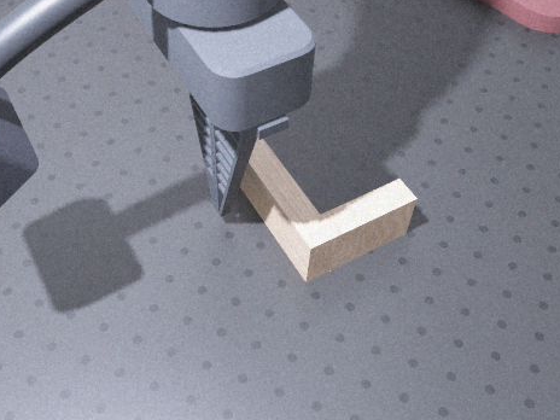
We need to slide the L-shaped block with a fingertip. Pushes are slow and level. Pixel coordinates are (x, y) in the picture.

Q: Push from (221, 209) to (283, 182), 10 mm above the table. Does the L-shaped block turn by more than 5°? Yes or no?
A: Yes
